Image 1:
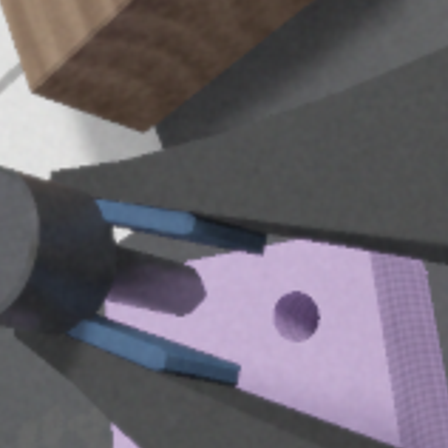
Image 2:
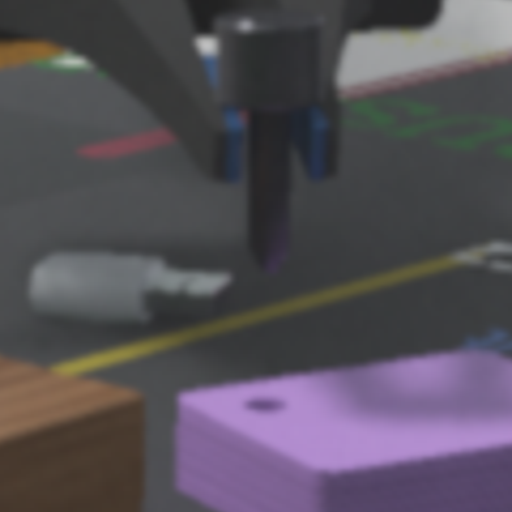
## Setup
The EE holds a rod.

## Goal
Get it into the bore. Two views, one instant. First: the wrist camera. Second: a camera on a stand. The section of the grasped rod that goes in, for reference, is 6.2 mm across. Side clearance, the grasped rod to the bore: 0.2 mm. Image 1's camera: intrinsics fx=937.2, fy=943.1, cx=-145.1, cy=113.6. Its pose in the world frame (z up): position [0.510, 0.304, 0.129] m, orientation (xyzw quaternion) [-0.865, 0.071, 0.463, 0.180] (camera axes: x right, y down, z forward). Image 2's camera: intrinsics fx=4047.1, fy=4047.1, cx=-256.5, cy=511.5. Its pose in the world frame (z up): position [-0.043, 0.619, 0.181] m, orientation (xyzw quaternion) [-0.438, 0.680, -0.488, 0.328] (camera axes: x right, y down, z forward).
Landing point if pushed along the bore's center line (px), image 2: (266, 404)
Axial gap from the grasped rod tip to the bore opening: 0.020 m
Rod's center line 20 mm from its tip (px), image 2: (269, 133)
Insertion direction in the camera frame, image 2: [0.02, 0.95, 0.31]
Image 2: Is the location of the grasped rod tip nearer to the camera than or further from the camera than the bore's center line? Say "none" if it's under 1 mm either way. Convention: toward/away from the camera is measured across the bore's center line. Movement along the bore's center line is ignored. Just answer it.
none
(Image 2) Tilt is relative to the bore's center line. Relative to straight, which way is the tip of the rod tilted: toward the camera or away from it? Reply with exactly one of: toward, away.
toward
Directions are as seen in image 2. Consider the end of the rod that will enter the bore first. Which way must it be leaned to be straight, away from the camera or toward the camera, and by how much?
Away from the camera, 3°
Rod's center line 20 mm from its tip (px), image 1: (87, 267)
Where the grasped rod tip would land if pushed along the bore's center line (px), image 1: (296, 316)
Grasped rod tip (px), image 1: (198, 294)
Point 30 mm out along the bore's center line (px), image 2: (270, 202)
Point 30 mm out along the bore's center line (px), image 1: (140, 280)
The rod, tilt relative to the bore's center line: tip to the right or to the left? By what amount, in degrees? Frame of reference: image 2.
1° right
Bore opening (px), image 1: (295, 316)
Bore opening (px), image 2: (266, 405)
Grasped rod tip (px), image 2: (268, 271)
